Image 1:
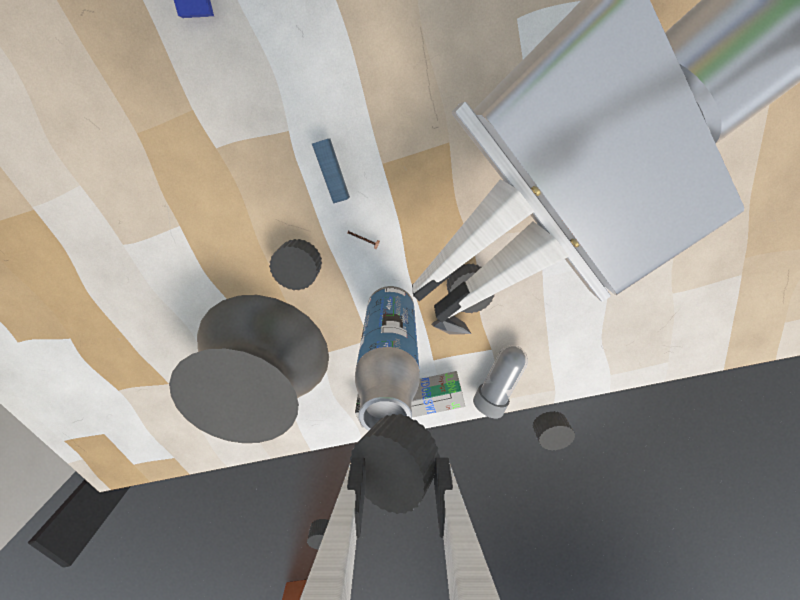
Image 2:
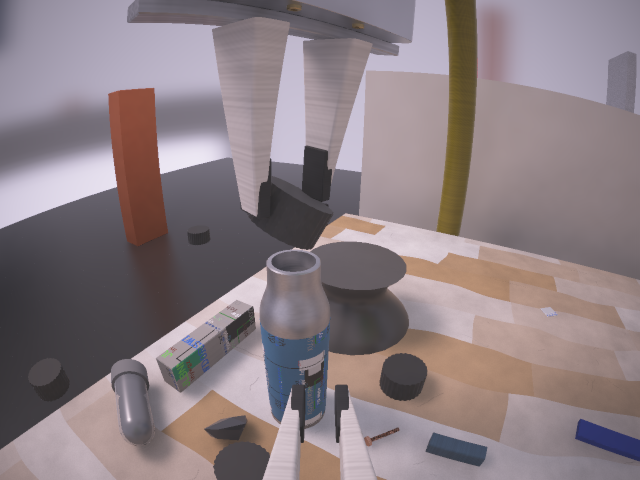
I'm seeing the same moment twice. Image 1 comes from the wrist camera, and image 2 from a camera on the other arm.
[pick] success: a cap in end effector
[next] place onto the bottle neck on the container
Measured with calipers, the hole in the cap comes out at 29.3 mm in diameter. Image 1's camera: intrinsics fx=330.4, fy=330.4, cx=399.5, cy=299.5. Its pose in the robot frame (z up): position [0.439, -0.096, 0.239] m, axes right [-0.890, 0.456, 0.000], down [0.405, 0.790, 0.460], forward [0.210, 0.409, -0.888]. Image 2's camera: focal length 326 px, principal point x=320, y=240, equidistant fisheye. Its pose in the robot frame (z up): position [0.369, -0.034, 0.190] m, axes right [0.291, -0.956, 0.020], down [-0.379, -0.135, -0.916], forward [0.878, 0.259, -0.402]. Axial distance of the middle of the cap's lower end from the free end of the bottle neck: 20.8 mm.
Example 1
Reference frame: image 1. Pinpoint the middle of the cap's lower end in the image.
x=404, y=449
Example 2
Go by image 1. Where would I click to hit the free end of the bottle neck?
x=385, y=417
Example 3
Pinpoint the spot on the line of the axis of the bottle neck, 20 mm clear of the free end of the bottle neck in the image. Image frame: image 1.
x=383, y=450
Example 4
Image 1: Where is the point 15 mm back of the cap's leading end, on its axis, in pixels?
x=389, y=469
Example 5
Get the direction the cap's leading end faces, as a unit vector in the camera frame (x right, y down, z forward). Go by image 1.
[0.43, -0.17, 0.89]
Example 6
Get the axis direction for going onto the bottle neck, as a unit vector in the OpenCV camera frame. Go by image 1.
[0.00, -0.46, 0.89]
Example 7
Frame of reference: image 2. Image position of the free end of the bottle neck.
x=293, y=260
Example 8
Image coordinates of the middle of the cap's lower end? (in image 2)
x=280, y=228
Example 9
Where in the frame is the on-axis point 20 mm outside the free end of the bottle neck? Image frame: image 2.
x=293, y=224
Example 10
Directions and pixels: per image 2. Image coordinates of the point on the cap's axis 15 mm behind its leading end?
x=296, y=200
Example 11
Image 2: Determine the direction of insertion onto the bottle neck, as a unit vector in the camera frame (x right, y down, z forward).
[-0.02, 0.92, 0.40]
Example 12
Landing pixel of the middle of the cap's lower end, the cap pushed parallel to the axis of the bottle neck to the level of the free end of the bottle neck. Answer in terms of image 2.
x=281, y=268
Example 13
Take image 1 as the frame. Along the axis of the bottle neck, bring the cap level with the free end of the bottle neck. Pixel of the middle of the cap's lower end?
x=403, y=414
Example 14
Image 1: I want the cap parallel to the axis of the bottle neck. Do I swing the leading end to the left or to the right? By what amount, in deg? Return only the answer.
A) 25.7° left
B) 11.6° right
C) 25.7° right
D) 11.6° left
A
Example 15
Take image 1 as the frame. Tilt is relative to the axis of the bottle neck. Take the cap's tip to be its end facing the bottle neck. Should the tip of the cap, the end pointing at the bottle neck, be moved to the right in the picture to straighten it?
No
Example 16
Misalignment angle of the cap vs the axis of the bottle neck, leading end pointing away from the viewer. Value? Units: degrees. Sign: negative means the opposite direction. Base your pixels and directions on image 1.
+16.1
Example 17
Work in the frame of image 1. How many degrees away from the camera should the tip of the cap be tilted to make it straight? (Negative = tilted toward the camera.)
-16.1°
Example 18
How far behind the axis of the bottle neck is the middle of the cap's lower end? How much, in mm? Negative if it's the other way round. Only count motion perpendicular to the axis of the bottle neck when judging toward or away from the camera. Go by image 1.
-2.2
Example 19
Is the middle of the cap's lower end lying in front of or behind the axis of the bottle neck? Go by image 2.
in front
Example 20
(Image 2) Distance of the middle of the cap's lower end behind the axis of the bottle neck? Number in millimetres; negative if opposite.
-7.7
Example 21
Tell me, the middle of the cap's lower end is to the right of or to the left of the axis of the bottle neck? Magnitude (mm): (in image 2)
left, 6.1 mm
